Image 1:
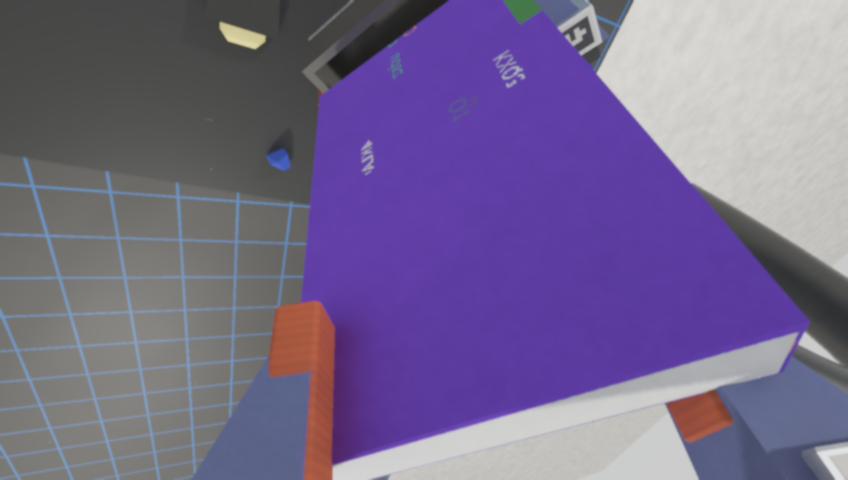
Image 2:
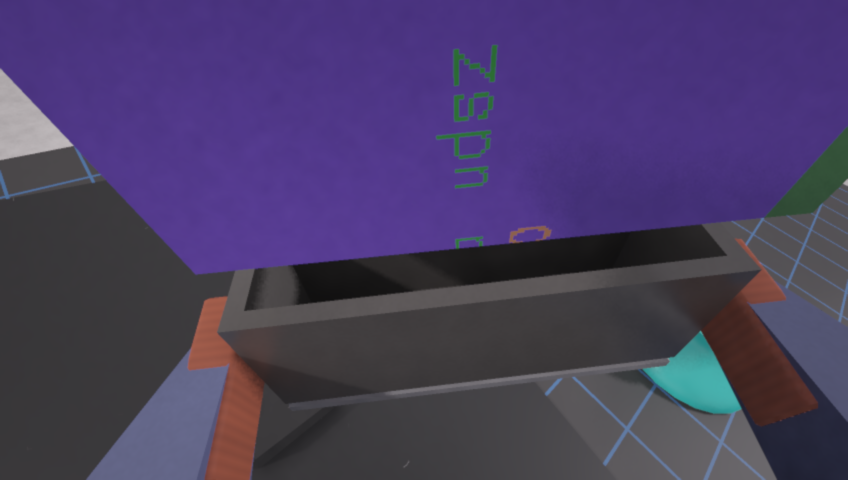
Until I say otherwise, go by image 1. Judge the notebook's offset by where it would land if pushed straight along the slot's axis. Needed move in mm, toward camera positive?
4 mm
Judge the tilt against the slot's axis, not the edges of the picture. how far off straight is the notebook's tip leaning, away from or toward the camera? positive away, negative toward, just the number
-2.4°
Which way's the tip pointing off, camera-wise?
Toward the camera.
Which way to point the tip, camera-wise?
Away from the camera.
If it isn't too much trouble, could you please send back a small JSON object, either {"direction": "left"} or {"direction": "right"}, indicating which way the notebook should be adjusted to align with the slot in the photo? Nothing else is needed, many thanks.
{"direction": "left"}
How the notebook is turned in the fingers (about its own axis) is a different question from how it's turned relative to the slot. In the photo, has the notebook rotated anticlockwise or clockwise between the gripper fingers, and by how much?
It has rotated 28.5° anticlockwise between the fingers.
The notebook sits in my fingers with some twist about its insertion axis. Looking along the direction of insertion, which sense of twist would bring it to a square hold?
Clockwise
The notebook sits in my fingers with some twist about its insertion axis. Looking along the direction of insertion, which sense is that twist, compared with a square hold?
Counterclockwise
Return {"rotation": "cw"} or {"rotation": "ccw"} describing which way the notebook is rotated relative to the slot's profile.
{"rotation": "cw"}
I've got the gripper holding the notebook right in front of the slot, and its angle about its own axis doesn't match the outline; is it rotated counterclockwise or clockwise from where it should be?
It's rotated 1.8° clockwise from where it should be.
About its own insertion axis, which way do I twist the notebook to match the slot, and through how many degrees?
Counterclockwise, through 1.8 degrees.
